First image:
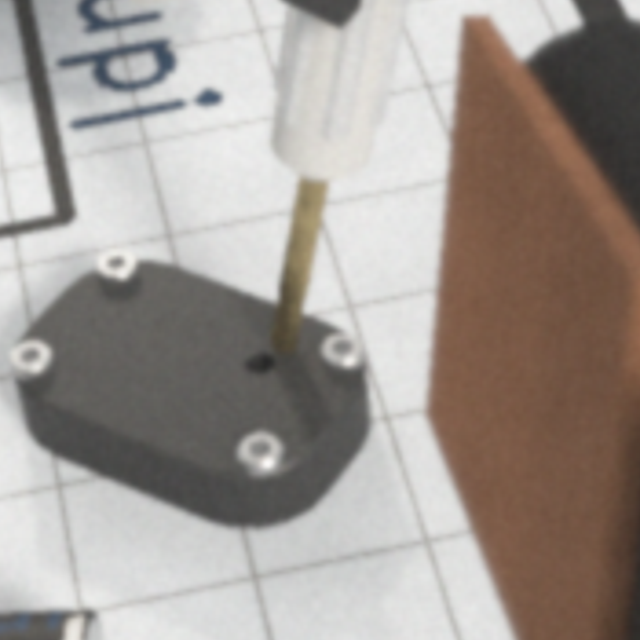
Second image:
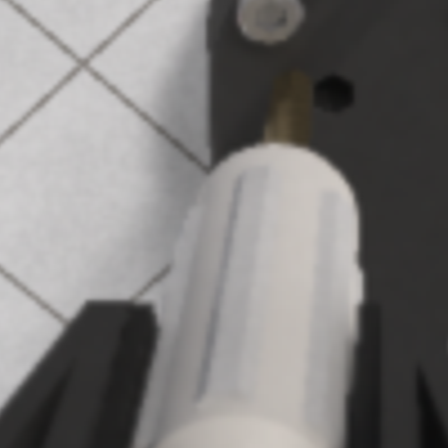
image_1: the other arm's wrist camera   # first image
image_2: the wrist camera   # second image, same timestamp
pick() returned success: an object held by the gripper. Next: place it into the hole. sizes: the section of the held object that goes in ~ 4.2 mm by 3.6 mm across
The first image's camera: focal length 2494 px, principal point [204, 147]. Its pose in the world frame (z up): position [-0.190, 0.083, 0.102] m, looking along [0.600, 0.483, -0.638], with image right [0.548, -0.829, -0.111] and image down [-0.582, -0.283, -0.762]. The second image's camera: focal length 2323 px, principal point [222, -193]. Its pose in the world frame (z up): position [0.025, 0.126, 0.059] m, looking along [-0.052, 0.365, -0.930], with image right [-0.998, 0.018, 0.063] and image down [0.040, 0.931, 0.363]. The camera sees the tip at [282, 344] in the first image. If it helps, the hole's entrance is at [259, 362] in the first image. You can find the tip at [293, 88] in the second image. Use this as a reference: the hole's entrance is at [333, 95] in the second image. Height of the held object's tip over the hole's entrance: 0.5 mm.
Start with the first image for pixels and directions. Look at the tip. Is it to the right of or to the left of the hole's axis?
right
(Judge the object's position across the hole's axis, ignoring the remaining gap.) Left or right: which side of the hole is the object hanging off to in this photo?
right
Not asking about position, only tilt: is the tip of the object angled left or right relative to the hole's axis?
left
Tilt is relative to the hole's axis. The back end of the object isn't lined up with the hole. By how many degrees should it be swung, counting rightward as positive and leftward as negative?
-13°
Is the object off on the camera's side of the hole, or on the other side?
the other side
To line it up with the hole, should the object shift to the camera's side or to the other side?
the camera's side
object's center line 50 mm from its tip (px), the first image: [336, 61]
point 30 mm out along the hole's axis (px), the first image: [237, 199]
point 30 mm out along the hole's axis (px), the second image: [371, 263]
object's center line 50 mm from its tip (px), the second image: [267, 289]
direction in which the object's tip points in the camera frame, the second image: [0.07, -0.19, 0.98]
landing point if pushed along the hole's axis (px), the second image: [292, 85]
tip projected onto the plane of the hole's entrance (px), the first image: [283, 347]
